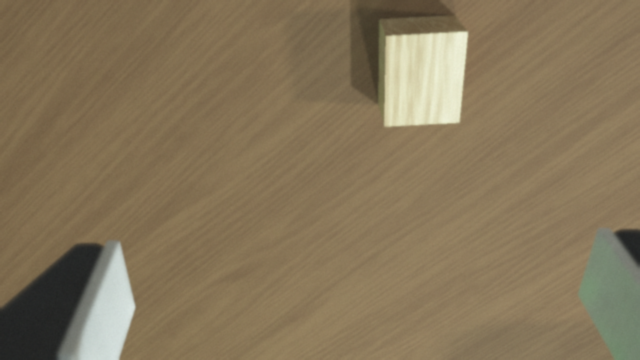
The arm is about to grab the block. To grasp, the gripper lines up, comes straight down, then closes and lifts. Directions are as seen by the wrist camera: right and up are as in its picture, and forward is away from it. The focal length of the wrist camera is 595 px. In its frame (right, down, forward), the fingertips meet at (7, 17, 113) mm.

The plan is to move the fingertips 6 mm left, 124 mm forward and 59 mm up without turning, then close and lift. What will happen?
A finger hits the block on the way in.

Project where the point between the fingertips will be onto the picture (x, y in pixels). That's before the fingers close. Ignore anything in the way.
(324, 74)

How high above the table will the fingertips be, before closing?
6 mm

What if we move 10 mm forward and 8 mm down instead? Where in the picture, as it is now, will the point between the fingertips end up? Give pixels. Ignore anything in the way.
(356, 296)

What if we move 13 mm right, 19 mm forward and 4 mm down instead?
(411, 274)

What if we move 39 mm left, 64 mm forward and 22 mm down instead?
(212, 310)

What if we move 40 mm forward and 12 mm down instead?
(347, 293)

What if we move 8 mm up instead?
(359, 224)

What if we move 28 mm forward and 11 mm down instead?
(351, 296)

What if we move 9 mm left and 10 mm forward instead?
(314, 260)
